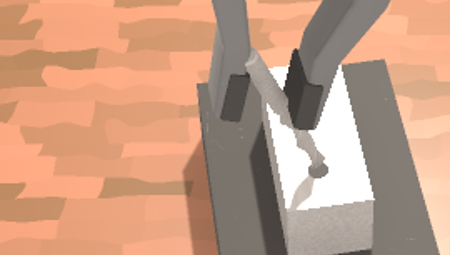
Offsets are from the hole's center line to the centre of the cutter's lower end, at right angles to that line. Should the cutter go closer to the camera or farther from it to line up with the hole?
Closer
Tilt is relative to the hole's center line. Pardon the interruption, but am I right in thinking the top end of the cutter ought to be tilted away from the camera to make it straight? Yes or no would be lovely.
Yes
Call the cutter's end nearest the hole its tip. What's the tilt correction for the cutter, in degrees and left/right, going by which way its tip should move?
18° left
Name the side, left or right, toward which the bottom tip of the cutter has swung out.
right
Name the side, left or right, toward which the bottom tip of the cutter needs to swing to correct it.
left
